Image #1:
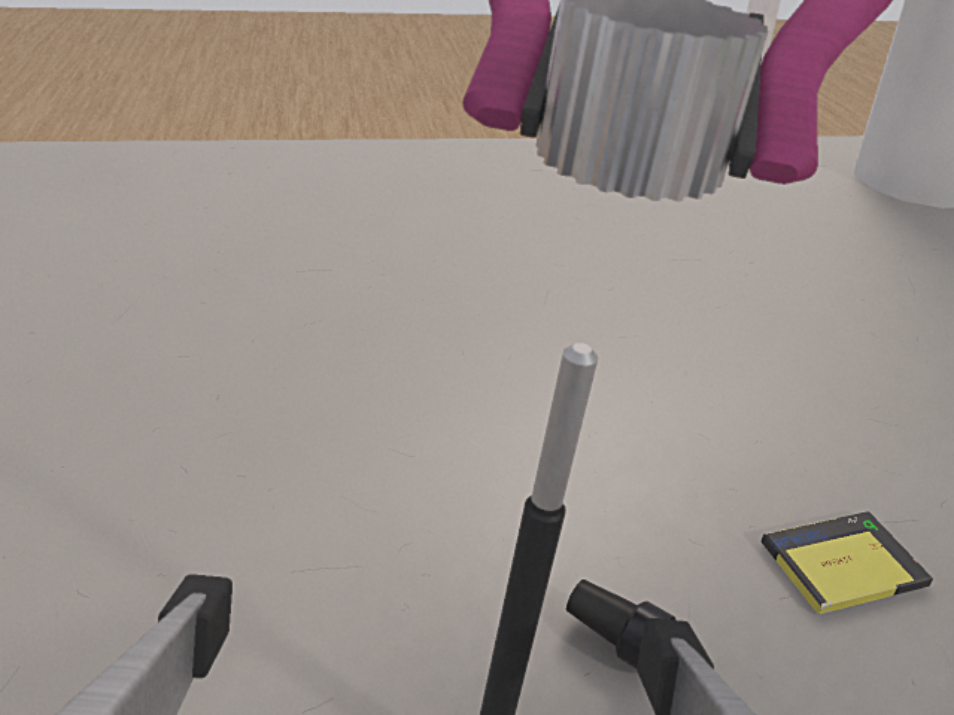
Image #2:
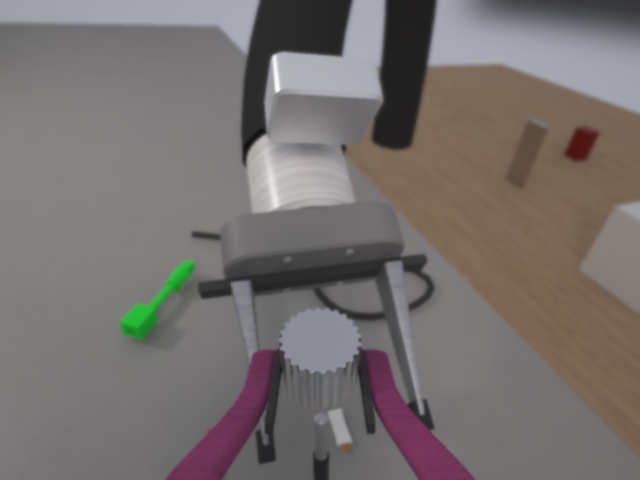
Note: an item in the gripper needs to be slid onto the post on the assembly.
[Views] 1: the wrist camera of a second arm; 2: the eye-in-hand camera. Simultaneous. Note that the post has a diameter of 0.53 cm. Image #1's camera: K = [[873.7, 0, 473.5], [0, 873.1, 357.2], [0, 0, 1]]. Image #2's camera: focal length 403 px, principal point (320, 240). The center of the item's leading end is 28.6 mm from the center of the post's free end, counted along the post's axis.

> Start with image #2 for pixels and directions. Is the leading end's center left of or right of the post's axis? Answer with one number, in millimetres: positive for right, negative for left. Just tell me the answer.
-0.4
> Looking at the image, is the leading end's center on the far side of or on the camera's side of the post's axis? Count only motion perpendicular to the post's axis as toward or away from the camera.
Camera's side
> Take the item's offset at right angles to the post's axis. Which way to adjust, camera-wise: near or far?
Far.
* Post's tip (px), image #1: (582, 348)
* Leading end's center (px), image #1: (628, 161)
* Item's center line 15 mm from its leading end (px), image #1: (655, 45)
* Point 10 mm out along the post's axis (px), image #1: (595, 289)
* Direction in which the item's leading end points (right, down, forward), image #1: [-0.12, 0.83, 0.55]
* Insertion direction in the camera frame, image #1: [-0.12, 0.83, 0.55]
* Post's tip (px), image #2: (321, 416)
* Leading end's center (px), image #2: (320, 375)
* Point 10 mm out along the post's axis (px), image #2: (321, 401)
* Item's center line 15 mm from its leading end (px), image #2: (320, 346)
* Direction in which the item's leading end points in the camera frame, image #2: [0.00, 0.79, 0.61]
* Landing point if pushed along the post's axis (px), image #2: (320, 420)
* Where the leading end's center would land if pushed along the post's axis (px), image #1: (586, 343)
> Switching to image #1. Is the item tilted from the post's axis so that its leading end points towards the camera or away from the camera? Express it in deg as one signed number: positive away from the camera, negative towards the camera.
0
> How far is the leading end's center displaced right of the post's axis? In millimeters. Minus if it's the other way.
+0.4
